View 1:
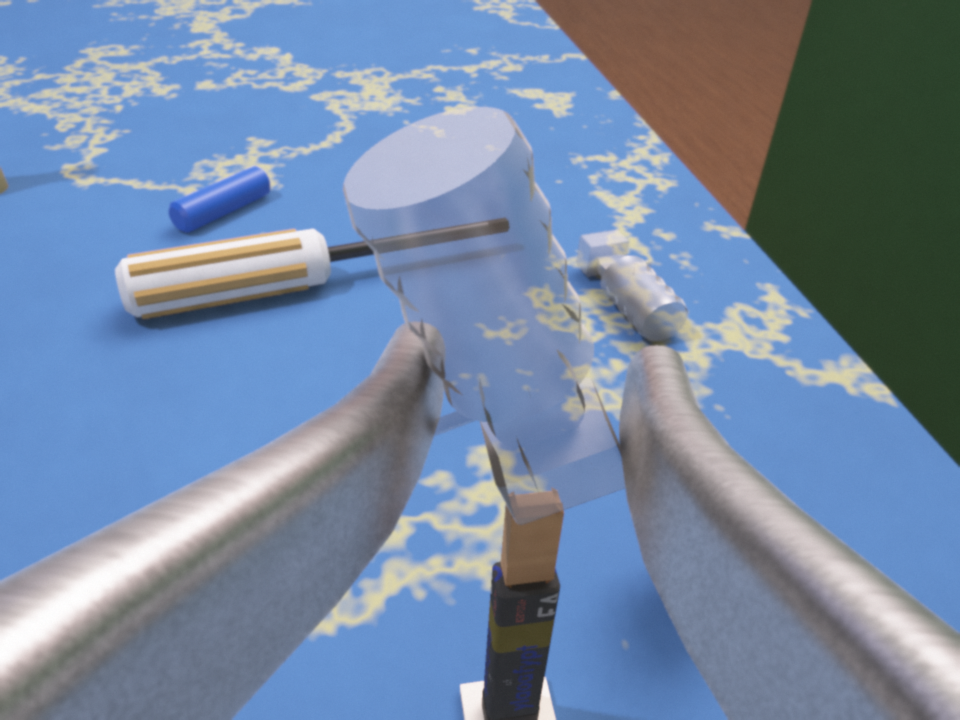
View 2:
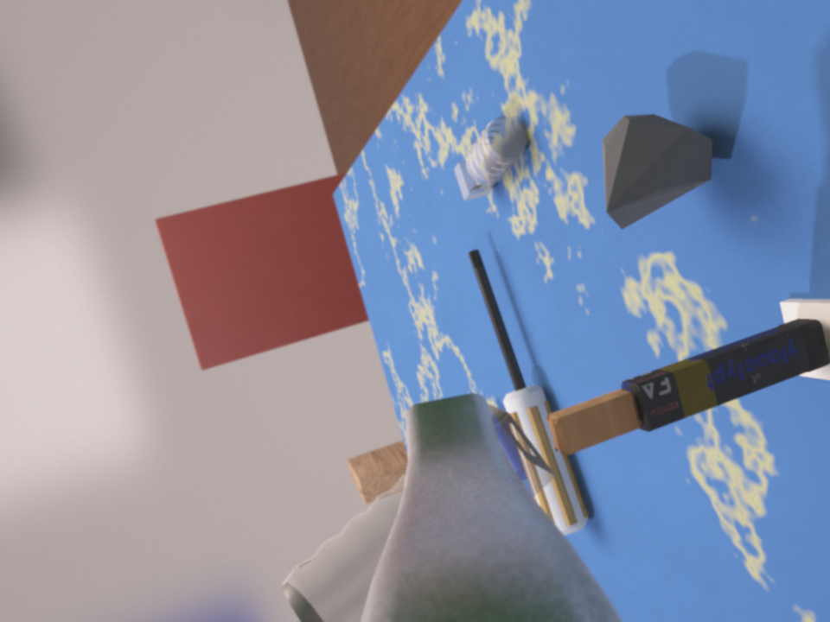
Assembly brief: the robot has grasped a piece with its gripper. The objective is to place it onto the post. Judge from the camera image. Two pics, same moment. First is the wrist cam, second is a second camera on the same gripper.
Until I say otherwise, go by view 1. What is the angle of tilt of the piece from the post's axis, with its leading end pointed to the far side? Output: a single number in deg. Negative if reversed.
9
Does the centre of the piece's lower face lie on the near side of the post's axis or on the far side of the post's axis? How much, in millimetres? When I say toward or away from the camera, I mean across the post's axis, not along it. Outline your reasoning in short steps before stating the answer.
View 1: leading end at (562, 470), post at (535, 499)
View 2: leading end at (519, 438), post at (554, 435)
Let g be the gap along the axis, d the offset away from view 1's camera, and s the offset to the right in view 1
s ≈ 3.7 mm
In view 1 it looks 5.0 mm out along the axis: 0.65 g + 0.76 d - 0.02 s = 5.0
In view 2 it looks 7.3 mm out along the axis: 0.93 g + 0.27 d - 0.23 s = 7.3
Solving: g = 9.1 mm, d = -1.1 mm
Final answer: 1.1 mm to the near side
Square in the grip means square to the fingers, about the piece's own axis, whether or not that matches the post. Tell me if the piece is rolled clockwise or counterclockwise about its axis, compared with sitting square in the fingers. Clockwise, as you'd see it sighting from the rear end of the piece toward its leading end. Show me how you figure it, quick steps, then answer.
Across its leading end, its midline runs from (507, 490) to (618, 450)
Square in the fingers, that would run from (506, 475) to (621, 465)
So it's rolled about 18° counterclockwise
Final answer: Counterclockwise
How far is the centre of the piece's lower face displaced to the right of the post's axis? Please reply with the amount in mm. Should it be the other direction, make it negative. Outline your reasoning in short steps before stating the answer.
Leading end at (562, 470), post at (535, 499)
Gap along the axis ≈ 9.0 mm
Pushed straight on, it lands at (557, 507)
Its miss has a component of 22.4 px right
Scale that way ≈ 6.08 px/mm
Offset = 22.4 / 6.08 = 3.7 mm
Final answer: 3.7
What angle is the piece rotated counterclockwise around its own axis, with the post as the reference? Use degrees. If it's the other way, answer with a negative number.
0
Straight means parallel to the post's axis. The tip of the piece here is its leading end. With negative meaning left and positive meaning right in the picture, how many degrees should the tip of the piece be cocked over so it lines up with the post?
-19°
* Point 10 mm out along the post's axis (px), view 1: (540, 457)
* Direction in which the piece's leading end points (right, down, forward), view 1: [0.32, 0.68, 0.66]
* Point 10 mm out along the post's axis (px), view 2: (514, 450)
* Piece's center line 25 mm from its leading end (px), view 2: (433, 513)
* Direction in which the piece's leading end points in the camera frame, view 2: [0.77, -0.61, 0.20]
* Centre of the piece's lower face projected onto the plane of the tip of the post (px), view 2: (555, 425)
